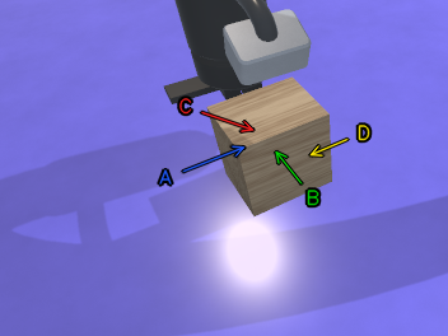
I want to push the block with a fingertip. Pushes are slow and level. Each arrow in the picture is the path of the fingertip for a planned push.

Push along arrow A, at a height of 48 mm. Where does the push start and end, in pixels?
From [183, 171] to [243, 147]

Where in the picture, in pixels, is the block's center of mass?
[273, 146]

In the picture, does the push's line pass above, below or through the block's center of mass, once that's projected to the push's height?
Through it

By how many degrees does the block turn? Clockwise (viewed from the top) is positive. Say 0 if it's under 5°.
0
